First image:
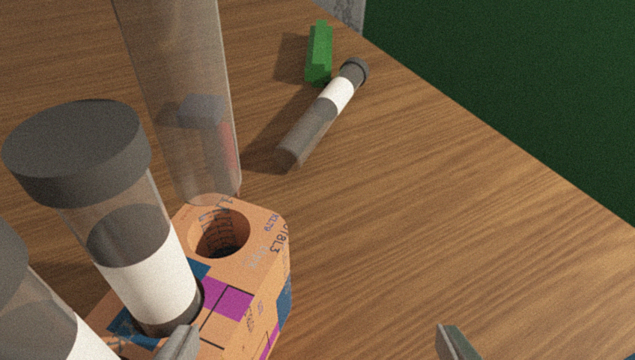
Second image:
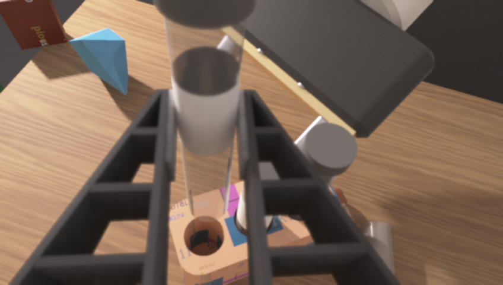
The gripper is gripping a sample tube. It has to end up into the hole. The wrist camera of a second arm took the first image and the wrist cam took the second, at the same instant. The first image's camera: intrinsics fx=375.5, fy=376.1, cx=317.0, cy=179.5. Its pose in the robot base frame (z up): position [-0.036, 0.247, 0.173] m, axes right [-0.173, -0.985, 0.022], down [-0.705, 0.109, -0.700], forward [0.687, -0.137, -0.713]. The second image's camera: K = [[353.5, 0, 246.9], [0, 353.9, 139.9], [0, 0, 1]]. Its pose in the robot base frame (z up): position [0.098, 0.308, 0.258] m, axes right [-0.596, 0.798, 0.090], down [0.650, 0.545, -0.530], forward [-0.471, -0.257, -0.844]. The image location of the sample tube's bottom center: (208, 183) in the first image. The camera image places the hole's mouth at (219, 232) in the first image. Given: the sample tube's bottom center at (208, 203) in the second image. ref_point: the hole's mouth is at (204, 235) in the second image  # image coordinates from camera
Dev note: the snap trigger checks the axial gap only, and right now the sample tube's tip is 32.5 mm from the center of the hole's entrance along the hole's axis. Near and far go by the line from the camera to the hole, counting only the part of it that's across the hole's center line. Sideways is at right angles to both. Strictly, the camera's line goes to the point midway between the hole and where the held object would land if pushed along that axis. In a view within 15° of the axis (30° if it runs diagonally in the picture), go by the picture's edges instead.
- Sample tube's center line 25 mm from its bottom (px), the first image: (193, 116)
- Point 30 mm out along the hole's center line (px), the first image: (203, 175)
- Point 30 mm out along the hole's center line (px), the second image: (203, 217)
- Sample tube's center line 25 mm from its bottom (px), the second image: (207, 180)
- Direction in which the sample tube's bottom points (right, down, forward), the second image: [-0.09, 0.56, 0.82]
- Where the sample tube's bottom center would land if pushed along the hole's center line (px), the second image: (208, 224)
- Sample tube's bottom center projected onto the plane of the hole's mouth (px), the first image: (225, 244)
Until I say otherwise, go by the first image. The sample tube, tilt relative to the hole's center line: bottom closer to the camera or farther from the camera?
Farther
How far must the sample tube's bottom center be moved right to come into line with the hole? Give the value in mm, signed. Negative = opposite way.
-0.8
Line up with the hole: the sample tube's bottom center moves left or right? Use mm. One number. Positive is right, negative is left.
-0.8
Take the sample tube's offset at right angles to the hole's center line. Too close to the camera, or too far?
Too close.
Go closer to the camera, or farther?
Farther.
